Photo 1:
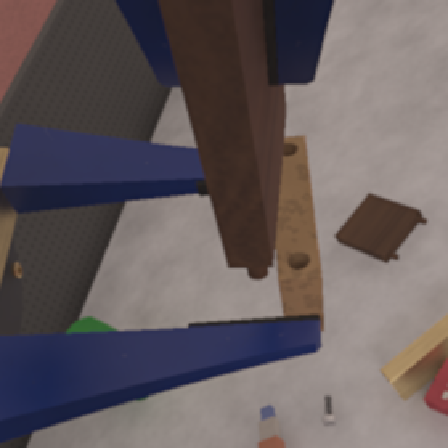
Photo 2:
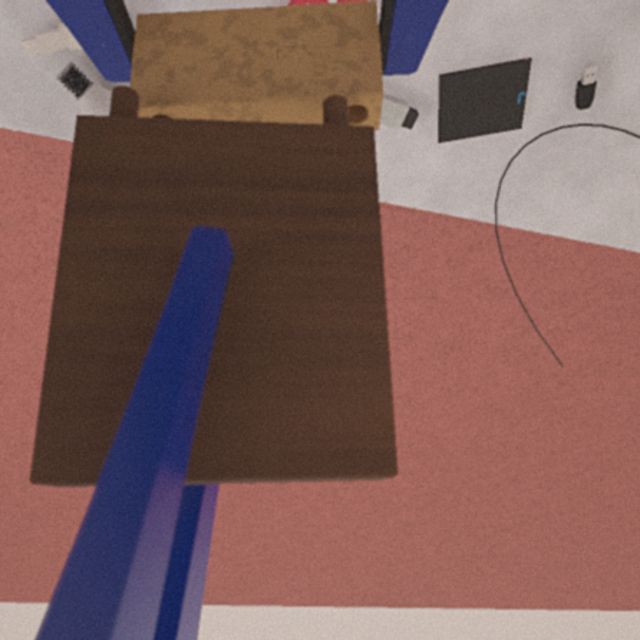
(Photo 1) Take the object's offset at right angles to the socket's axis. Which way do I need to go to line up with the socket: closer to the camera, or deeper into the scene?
Deeper into the scene.
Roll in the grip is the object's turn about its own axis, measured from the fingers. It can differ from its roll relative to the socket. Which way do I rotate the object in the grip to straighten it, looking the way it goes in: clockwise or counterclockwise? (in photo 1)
counterclockwise
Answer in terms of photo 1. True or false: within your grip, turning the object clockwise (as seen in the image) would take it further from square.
True
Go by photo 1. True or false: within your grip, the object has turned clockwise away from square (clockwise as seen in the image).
True
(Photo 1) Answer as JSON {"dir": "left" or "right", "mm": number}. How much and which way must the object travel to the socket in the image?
{"dir": "right", "mm": 7.5}
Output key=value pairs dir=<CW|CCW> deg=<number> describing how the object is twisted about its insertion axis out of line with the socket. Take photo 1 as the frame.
dir=CW deg=7
